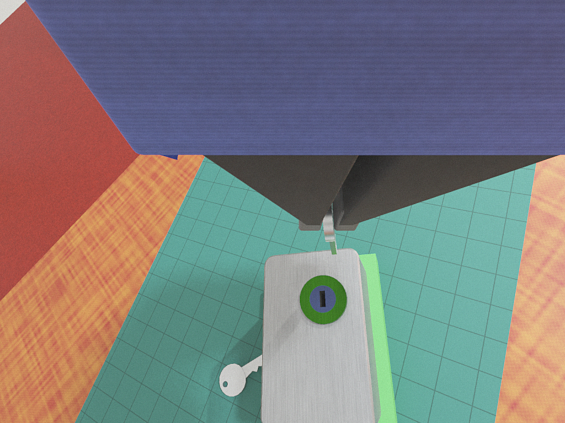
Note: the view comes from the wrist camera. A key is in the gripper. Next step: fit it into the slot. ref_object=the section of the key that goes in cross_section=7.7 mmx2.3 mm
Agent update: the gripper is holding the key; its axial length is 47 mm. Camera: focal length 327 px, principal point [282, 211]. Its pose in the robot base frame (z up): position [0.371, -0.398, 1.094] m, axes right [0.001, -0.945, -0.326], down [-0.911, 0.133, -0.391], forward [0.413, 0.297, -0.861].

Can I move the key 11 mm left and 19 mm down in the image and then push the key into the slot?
No. Swing the key's rear end 8 degrees left and 3 degrees down in the image, pivoting on its tip. Then make that move, and slide it straight in.

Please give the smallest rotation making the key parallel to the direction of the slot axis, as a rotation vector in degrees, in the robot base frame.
[-8, -3, 0]

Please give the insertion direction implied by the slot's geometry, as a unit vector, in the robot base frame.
[0.00, 0.00, -1.00]

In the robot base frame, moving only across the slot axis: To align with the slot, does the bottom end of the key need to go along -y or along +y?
+y

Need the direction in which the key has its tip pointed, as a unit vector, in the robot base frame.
[-0.05, 0.13, -0.99]

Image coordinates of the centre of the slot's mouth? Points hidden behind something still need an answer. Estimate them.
[322, 298]

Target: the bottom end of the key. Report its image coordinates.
[334, 249]

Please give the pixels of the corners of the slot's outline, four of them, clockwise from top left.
[319, 290], [325, 290], [325, 307], [320, 307]

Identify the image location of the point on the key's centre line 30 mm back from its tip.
[329, 222]

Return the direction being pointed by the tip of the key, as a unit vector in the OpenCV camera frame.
[0.20, 0.45, 0.87]

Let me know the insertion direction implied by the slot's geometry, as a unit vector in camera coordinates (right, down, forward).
[0.33, 0.39, 0.86]

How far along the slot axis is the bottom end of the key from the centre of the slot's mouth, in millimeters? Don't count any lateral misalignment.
20 mm

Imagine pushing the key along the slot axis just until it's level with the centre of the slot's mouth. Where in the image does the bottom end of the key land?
[341, 260]
